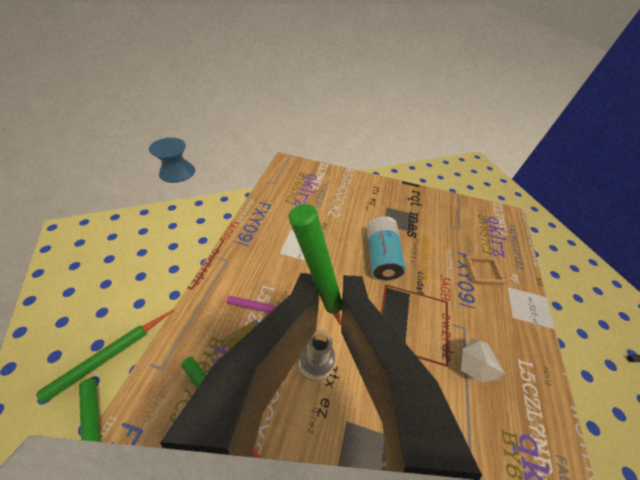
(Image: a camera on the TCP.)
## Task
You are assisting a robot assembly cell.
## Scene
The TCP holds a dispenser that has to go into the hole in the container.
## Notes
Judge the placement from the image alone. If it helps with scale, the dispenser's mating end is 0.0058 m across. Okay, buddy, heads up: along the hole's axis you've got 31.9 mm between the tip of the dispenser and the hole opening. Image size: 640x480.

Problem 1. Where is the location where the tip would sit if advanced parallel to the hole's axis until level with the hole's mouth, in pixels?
x=334, y=342
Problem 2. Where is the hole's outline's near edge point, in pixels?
x=317, y=350
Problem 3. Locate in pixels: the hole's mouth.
x=320, y=341
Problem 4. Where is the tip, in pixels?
x=340, y=324
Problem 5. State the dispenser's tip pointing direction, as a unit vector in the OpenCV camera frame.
[0.18, 0.60, 0.77]
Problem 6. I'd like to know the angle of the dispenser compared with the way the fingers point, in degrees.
65°
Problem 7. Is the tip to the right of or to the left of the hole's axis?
right
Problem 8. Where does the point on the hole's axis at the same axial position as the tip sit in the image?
x=324, y=323
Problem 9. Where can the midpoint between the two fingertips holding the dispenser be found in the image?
x=330, y=292
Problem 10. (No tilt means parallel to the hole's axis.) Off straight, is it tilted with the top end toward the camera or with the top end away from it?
Top toward
